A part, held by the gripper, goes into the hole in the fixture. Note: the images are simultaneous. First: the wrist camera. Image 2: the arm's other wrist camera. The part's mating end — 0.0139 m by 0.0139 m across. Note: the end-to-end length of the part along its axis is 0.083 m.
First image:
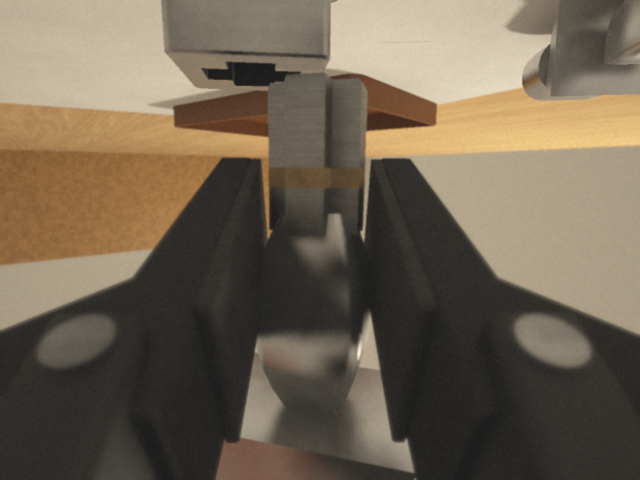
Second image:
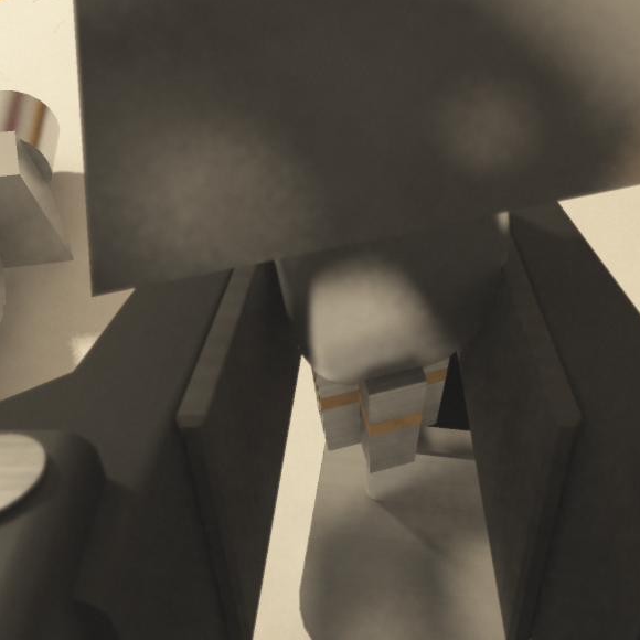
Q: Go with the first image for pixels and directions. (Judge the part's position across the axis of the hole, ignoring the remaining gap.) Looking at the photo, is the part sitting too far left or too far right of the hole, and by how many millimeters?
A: Too far right, 10.3 mm
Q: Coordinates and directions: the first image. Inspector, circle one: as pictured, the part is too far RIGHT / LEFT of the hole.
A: Right
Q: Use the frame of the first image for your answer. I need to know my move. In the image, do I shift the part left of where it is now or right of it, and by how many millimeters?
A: Left of it, 10.3 mm
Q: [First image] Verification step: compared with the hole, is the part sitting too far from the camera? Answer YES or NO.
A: NO
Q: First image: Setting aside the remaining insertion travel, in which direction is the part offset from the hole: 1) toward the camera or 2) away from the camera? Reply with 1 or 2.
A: 1
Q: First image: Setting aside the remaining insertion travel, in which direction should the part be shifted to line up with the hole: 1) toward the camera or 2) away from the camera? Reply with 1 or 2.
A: 2
